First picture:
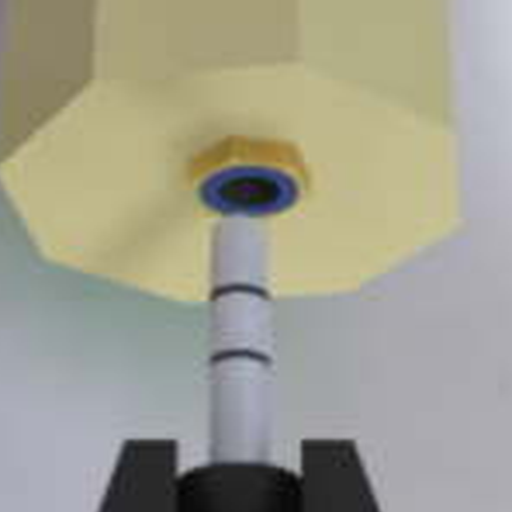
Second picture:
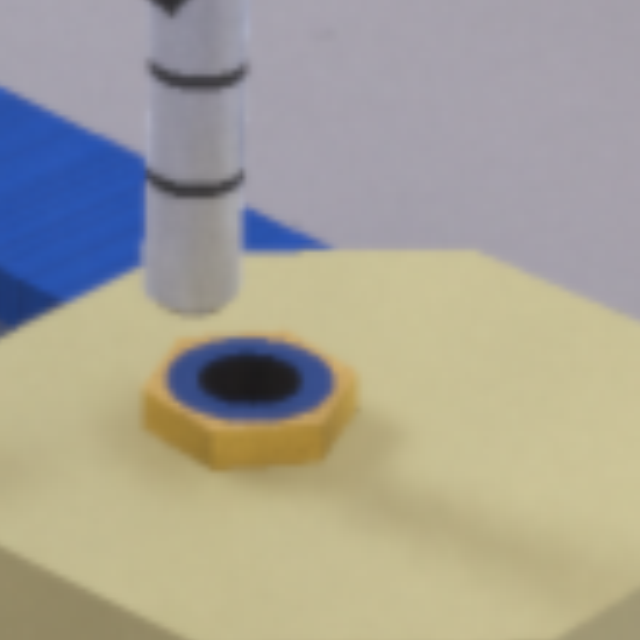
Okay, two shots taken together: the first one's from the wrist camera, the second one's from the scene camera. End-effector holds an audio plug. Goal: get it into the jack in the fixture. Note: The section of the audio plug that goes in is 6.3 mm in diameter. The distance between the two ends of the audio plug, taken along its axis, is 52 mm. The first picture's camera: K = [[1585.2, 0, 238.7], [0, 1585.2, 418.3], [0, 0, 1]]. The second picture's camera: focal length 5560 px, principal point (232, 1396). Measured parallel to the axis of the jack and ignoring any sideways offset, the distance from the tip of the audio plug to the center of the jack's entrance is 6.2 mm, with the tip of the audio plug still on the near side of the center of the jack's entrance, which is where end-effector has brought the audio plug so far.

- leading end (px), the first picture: (239, 222)
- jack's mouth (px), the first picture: (249, 191)
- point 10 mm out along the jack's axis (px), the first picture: (249, 270)
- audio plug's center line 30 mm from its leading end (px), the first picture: (239, 483)
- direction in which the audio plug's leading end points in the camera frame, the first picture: [0.00, -0.93, 0.37]
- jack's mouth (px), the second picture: (250, 379)
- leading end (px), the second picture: (191, 300)
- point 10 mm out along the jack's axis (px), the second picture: (253, 243)
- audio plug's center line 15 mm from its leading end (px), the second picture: (197, 89)
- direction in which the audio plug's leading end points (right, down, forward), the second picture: [-0.03, 0.77, 0.64]
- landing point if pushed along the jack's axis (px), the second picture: (189, 384)
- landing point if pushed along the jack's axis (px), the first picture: (239, 173)
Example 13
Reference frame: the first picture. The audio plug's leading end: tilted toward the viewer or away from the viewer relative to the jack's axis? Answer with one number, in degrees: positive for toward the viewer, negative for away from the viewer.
+1
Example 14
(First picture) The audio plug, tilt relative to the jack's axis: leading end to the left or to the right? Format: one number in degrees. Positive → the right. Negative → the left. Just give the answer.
0
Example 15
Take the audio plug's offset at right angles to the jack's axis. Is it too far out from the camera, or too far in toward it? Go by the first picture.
Too far in toward the camera, 3.9 mm.
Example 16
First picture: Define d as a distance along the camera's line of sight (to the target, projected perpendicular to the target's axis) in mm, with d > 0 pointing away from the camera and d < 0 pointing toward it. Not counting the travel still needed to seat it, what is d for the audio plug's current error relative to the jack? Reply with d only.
-3.9
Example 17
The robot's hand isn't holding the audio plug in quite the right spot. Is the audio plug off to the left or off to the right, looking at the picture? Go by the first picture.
It's off to the left.
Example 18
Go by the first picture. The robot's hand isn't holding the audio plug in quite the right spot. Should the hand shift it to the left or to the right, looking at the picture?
It should shift it to the right.
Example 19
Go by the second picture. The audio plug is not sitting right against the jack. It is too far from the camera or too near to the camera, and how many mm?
Too near to the camera, by 0.7 mm.
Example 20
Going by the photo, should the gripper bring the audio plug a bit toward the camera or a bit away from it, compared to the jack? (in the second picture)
A bit away from the camera, 0.7 mm.
